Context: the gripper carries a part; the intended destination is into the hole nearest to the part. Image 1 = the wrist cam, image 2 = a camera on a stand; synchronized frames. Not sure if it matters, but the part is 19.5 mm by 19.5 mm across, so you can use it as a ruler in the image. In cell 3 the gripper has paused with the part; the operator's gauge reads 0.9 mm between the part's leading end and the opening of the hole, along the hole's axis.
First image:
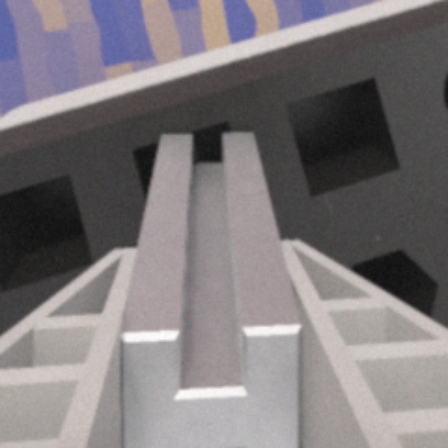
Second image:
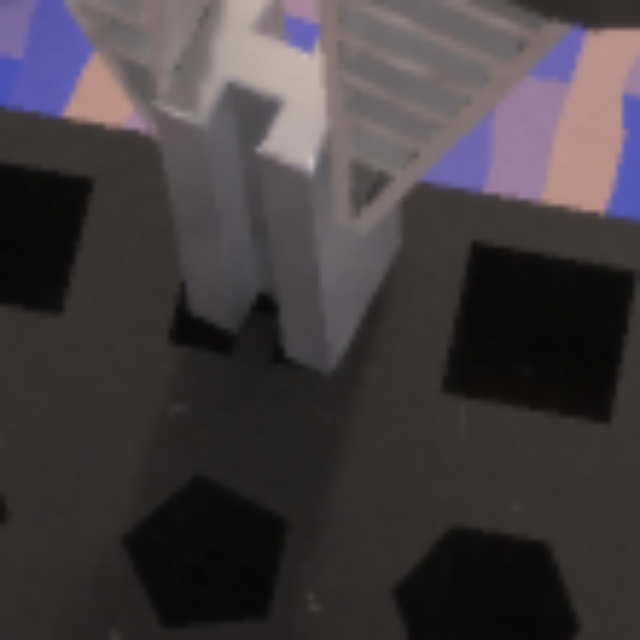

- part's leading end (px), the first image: (207, 178)
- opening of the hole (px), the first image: (193, 183)
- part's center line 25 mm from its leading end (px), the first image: (208, 238)
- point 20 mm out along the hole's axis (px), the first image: (193, 223)
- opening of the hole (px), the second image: (268, 282)
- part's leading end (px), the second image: (295, 280)
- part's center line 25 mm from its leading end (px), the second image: (285, 199)
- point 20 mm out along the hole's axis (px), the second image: (267, 210)
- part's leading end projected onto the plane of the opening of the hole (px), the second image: (295, 283)
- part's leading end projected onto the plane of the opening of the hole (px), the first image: (207, 176)
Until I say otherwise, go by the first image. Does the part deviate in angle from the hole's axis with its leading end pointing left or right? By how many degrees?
1° right
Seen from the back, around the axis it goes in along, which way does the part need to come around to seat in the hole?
Counterclockwise
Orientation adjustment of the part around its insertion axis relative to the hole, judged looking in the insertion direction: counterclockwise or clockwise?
counterclockwise
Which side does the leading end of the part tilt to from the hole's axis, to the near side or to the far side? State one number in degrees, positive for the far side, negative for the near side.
-4
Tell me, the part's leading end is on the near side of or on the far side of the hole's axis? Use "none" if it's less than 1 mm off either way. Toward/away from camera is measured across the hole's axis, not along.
near side
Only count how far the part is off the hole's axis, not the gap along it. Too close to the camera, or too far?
Too close.
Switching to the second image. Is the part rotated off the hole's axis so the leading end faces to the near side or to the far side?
far side
